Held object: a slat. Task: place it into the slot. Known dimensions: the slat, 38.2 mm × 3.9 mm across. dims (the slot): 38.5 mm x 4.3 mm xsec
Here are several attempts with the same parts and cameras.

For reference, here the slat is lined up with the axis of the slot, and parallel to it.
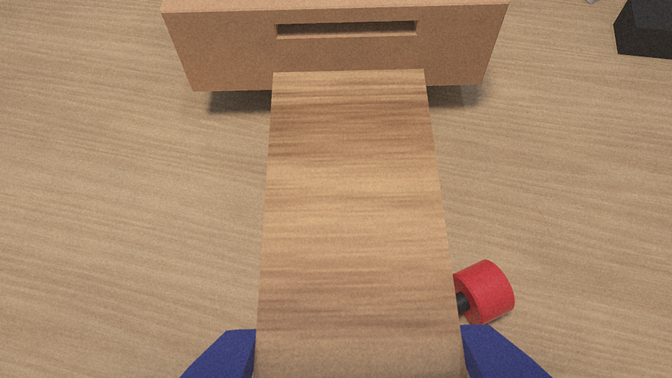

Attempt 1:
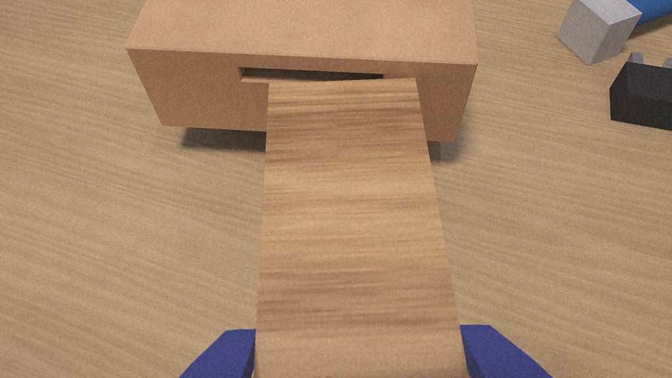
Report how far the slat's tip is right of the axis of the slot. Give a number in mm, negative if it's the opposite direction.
+8.5

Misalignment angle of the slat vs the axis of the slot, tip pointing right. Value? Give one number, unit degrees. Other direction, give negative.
-7

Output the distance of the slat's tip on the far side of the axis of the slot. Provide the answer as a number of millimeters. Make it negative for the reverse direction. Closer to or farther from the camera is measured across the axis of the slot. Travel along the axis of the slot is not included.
-1.4

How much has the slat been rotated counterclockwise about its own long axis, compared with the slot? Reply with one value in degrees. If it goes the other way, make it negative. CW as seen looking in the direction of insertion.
0

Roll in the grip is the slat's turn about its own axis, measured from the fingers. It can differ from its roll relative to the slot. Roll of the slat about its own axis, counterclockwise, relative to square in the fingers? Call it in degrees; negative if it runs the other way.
0

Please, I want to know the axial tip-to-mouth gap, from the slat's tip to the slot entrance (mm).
2.5 mm

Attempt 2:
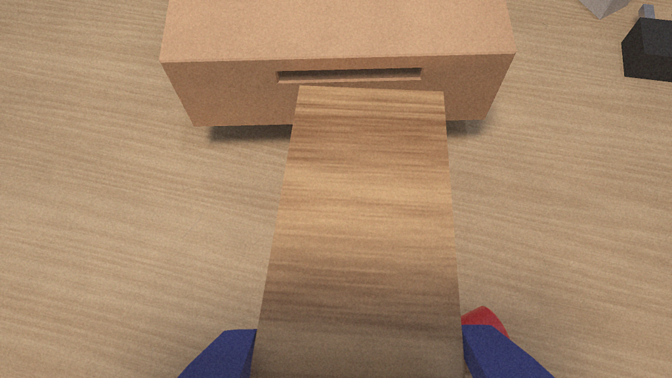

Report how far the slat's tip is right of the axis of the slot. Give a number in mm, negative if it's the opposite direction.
+5.5

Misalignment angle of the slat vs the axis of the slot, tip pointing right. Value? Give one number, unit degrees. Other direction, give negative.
+4

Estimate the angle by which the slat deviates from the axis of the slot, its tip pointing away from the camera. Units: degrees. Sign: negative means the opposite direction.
+11

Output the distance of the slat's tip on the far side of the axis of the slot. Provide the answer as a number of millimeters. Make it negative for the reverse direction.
+2.1

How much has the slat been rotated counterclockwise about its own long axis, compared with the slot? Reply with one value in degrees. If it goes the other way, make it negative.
0

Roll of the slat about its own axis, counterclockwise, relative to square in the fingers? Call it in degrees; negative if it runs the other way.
0

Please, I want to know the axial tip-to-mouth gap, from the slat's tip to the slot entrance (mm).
4.6 mm

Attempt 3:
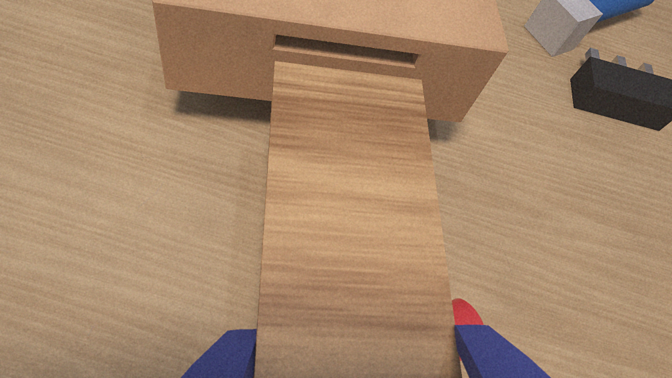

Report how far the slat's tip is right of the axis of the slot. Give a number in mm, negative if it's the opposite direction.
0.0

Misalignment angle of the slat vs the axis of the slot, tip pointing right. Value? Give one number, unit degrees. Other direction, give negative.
0

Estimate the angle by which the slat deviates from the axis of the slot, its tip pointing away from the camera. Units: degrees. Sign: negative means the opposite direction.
0

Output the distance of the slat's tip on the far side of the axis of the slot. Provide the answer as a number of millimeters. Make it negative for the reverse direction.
0.0

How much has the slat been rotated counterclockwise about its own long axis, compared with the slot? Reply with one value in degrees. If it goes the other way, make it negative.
0

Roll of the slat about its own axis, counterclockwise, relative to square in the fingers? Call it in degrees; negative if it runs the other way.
-12

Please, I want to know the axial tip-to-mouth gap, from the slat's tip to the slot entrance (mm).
8.4 mm

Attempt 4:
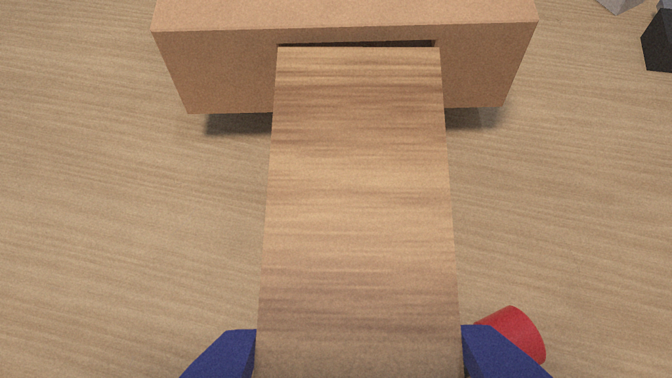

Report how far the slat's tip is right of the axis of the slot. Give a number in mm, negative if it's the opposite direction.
+0.3

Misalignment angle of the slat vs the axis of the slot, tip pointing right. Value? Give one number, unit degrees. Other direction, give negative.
+2

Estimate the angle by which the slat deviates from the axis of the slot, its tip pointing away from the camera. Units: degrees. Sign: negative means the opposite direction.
-8

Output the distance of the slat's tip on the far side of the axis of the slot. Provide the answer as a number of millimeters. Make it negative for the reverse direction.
-2.5

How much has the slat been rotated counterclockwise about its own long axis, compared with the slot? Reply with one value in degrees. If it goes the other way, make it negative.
0

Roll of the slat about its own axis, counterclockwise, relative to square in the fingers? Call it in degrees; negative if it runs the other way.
0

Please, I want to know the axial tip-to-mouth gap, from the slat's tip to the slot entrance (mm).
3.3 mm

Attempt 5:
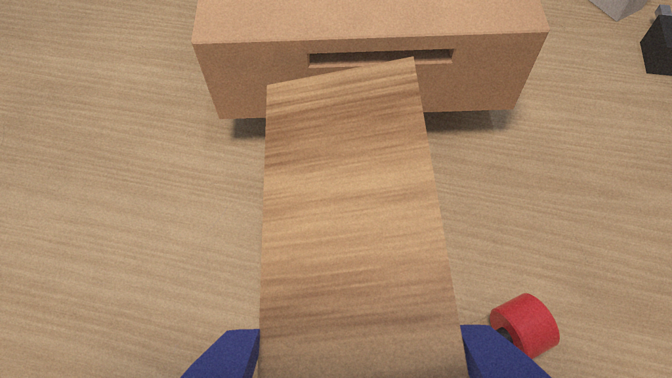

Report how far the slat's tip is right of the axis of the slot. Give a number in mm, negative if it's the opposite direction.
-11.1

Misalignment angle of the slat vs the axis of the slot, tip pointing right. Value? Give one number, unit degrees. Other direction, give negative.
-1

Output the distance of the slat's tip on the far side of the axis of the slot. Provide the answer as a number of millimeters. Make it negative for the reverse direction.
-2.6

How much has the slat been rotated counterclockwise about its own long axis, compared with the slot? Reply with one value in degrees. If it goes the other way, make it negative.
+12

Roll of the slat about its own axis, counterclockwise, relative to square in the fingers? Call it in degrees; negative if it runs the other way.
+12

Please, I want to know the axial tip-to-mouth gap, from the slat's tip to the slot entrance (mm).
7.3 mm

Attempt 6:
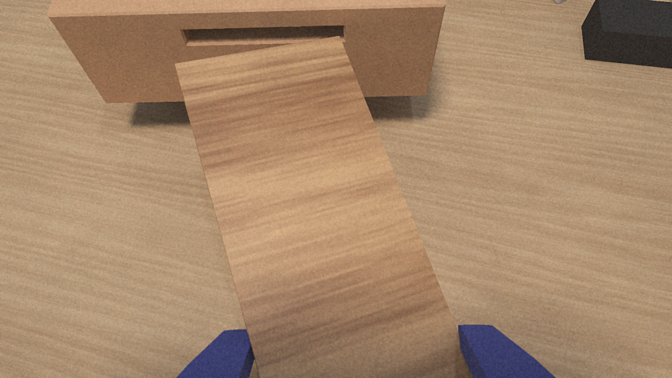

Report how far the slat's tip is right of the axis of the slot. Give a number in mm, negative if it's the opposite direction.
-0.5

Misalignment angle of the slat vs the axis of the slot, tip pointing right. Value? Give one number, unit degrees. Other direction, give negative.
-20

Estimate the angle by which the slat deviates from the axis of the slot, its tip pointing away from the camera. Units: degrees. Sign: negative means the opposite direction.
-8

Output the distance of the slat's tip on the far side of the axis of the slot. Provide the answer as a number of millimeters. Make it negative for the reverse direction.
-2.3

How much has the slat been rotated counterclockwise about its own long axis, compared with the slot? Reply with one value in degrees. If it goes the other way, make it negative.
-10

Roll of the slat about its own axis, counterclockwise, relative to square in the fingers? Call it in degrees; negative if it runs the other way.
-12

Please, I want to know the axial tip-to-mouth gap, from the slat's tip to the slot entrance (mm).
8.3 mm

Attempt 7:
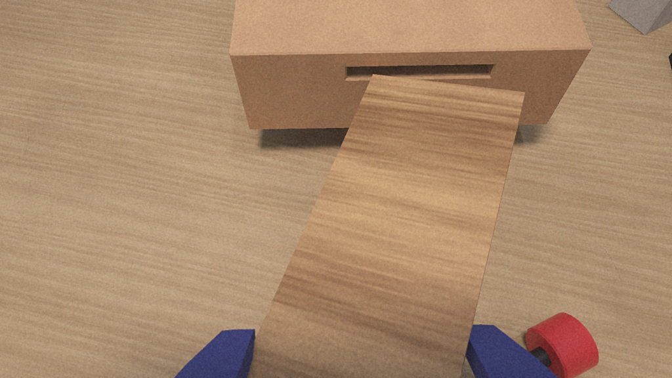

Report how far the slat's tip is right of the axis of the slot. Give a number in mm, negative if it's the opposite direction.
+5.9

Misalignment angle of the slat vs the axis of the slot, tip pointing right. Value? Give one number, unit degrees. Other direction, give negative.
+20

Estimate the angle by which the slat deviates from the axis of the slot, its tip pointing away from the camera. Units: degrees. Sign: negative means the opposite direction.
+6

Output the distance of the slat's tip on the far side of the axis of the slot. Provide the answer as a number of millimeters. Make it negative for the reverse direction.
-0.7

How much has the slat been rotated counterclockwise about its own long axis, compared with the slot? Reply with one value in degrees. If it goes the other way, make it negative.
+11

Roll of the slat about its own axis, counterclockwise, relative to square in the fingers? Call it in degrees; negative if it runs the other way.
+10

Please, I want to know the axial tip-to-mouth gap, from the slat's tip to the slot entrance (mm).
7.4 mm
